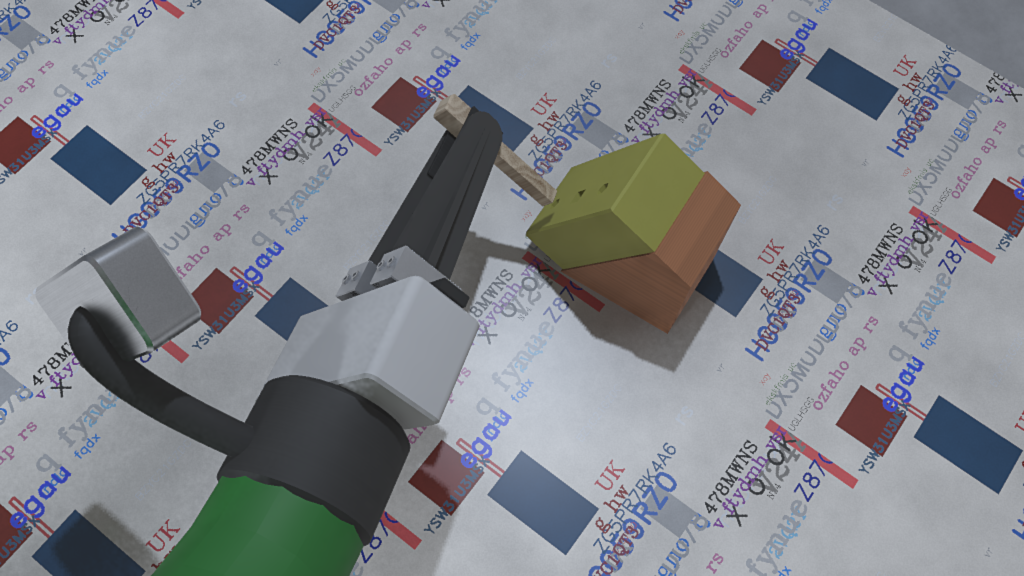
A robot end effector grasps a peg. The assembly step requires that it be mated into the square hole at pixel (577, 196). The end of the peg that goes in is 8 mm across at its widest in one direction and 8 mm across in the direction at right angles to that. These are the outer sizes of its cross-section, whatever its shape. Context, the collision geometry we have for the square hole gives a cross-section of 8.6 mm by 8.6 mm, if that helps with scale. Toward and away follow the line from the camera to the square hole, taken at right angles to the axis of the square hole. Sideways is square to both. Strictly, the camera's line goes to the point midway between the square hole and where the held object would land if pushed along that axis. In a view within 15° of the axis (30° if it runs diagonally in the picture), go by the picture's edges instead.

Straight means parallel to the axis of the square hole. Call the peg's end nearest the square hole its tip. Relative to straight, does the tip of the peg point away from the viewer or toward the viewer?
away

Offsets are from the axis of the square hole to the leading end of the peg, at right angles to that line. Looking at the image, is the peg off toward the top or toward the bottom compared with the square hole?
It's off toward the bottom of the image.

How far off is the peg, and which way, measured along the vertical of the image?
10.8 mm toward the bottom

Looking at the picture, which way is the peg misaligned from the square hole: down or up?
Down
